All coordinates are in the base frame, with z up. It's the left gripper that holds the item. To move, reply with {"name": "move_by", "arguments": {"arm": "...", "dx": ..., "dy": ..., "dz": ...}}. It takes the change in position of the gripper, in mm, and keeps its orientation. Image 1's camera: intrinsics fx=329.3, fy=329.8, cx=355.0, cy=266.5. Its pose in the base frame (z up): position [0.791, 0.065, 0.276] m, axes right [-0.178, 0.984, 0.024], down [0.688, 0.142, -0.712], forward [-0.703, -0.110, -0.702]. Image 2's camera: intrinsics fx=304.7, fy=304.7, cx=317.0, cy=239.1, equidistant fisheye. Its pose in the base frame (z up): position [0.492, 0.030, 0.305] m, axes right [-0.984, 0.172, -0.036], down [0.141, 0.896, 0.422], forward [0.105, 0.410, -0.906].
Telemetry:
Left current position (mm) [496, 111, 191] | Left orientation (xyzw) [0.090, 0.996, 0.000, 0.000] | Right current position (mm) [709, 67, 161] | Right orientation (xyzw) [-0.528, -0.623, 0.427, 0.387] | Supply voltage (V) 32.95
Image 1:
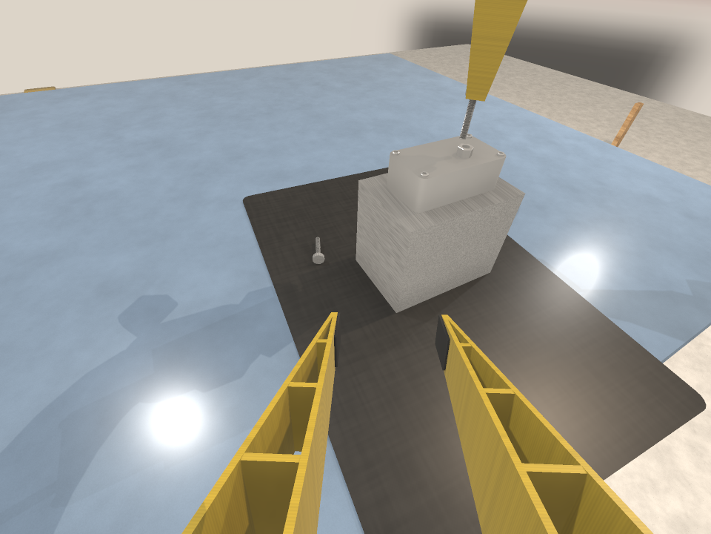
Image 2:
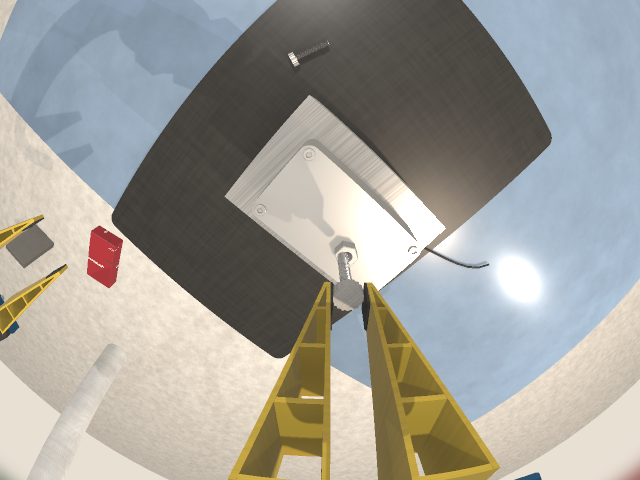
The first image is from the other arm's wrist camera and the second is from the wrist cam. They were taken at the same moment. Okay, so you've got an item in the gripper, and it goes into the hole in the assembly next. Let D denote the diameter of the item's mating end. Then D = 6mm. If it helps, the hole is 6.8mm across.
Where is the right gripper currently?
[709, 67, 161]

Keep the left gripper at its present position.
{"name": "move_by", "arguments": {"arm": "left", "dx": 0, "dy": 0, "dz": 0}}

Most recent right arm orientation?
[-0.528, -0.623, 0.427, 0.387]

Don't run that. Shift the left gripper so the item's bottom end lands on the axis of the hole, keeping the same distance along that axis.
{"name": "move_by", "arguments": {"arm": "left", "dx": -2, "dy": 5, "dz": 0}}
